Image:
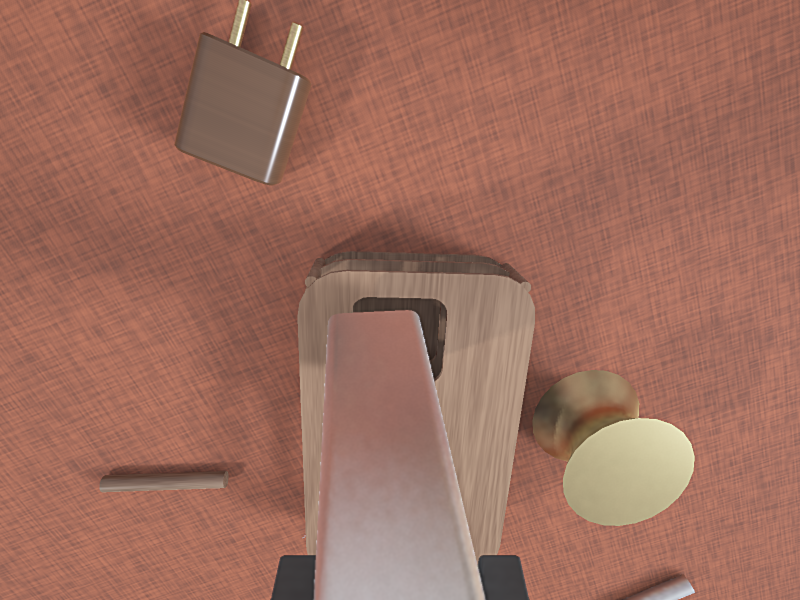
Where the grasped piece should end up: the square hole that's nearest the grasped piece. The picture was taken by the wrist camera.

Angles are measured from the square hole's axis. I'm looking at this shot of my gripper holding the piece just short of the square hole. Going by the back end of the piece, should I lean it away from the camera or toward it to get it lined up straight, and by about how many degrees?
Toward the camera, 14.1°
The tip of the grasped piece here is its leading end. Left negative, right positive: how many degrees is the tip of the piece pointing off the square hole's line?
-2.5°
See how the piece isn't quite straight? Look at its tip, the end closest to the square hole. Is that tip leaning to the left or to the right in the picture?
Left
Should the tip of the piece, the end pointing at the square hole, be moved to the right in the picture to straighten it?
Yes
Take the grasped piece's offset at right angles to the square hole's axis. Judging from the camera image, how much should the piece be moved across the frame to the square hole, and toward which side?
9.4 mm toward the right
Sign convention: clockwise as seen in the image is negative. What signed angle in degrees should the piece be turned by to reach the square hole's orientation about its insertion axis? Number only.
-2.6
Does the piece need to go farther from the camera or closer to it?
Farther from the camera, by 3.0 mm.
